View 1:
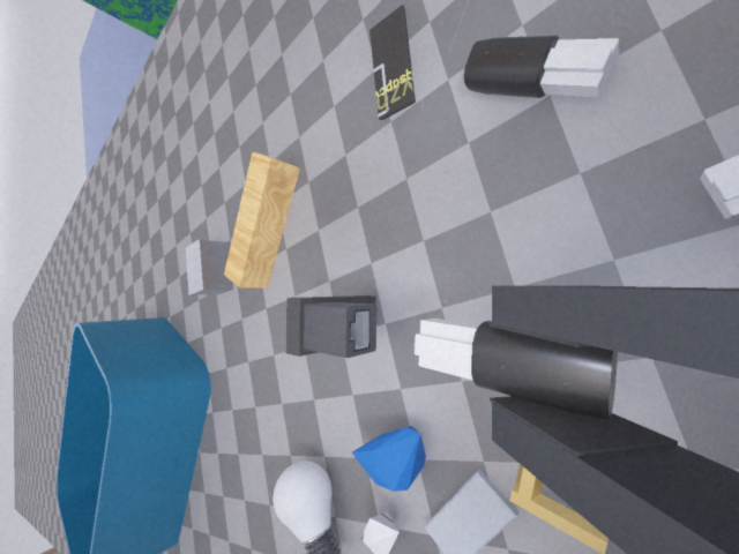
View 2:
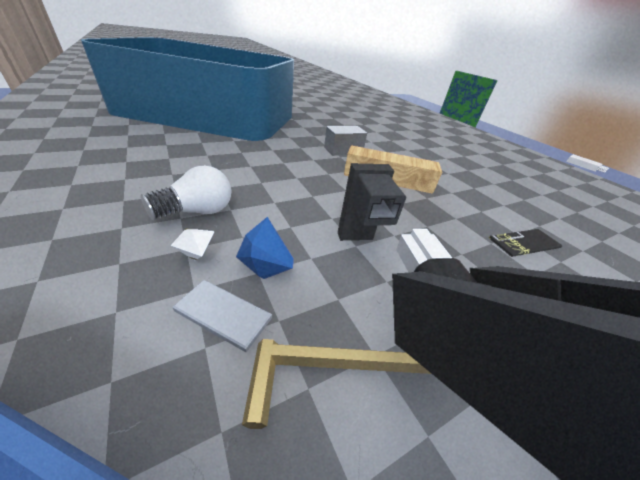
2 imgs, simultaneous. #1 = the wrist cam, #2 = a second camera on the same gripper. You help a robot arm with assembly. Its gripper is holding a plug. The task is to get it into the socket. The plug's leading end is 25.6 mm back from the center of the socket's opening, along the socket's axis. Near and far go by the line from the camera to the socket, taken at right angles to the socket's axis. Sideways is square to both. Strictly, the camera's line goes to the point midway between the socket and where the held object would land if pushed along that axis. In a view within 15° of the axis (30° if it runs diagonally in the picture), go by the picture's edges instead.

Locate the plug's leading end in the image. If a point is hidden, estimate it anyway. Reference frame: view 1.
(426, 341)
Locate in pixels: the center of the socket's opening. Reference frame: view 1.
(362, 329)
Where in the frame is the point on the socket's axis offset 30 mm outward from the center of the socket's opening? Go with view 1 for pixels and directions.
(449, 340)
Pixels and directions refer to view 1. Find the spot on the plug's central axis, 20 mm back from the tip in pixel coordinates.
(504, 356)
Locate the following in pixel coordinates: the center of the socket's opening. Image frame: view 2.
(384, 211)
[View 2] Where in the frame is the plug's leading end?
(414, 241)
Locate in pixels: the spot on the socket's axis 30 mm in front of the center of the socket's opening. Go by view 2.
(415, 260)
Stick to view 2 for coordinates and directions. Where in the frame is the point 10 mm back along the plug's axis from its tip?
(427, 261)
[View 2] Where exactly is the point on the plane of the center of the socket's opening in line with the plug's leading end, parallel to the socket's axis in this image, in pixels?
(387, 201)
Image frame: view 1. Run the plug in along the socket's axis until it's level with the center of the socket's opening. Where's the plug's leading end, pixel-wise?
(352, 331)
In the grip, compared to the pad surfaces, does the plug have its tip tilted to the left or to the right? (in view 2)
right
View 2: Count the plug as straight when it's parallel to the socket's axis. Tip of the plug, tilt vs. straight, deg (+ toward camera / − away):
-4.0°
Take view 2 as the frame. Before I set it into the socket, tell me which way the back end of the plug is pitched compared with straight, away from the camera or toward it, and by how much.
Toward the camera by 4.0°
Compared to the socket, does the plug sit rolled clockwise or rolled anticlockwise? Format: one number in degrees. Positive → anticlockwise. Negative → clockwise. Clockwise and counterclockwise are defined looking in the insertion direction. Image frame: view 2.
+0.9
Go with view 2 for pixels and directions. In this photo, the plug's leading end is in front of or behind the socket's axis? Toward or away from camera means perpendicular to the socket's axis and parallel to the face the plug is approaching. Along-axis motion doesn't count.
in front
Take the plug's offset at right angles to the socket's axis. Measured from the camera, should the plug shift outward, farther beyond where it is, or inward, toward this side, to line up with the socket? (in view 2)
Outward
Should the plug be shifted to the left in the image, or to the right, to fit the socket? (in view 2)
It should be shifted to the left.
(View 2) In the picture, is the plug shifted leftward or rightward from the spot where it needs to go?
It's shifted rightward.
